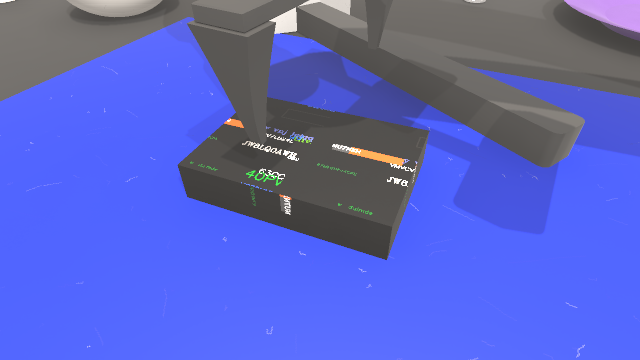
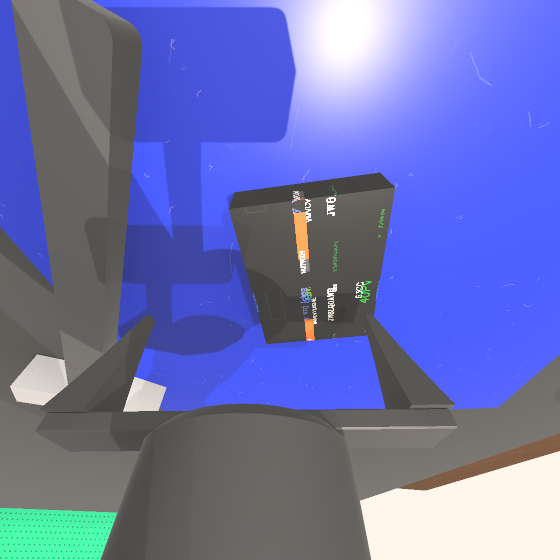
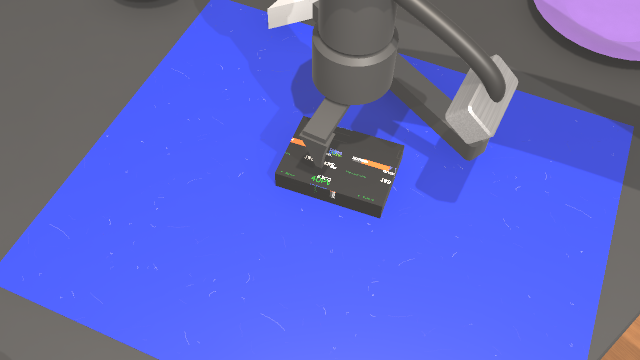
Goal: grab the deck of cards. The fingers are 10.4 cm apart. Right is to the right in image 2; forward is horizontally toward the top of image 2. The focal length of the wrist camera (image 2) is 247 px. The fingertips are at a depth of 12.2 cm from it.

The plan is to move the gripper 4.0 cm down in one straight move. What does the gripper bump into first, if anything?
The deck of cards

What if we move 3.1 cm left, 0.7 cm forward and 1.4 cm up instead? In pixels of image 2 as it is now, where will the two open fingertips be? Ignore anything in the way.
(65, 333) and (305, 331)

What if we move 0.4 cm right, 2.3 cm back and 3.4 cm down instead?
(190, 302) and (348, 301)

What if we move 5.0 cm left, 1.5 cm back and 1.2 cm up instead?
(52, 356) and (263, 354)

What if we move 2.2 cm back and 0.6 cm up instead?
(162, 354) and (358, 352)

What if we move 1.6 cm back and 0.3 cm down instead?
(165, 334) and (356, 333)

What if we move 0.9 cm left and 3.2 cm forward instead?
(106, 267) and (359, 265)

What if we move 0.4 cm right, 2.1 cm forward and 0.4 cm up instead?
(143, 293) and (386, 291)
